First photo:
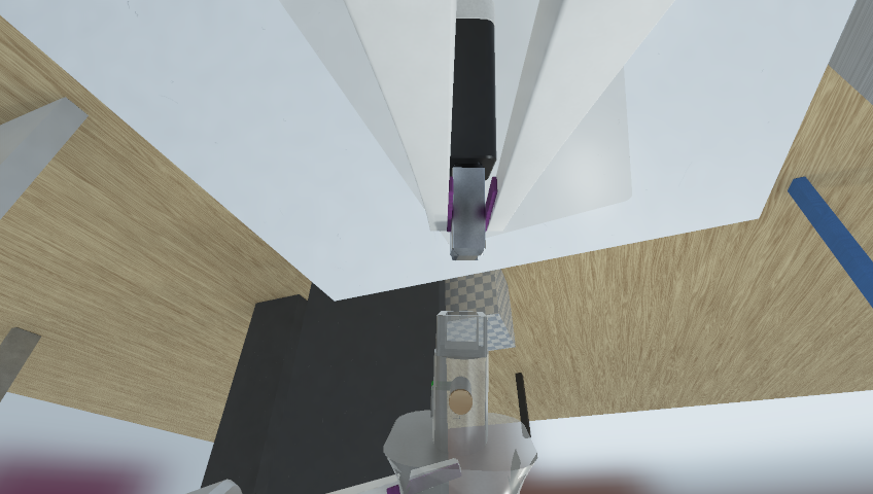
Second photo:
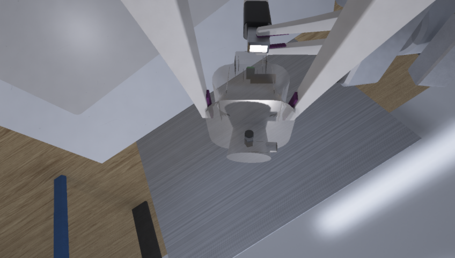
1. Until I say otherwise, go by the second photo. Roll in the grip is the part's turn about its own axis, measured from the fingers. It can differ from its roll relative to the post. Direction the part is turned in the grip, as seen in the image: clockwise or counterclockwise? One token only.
counterclockwise
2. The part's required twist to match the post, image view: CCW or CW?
CW
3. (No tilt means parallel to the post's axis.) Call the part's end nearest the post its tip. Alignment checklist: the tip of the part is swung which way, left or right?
right
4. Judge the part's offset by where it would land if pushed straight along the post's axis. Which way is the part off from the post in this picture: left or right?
left
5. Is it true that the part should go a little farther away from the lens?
Yes
